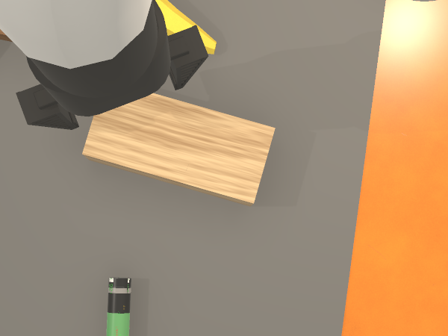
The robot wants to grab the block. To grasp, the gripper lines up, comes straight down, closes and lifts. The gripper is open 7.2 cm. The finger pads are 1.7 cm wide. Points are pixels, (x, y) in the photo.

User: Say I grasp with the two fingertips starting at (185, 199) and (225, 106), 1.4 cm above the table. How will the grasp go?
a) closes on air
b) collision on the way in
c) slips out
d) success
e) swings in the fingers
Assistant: d
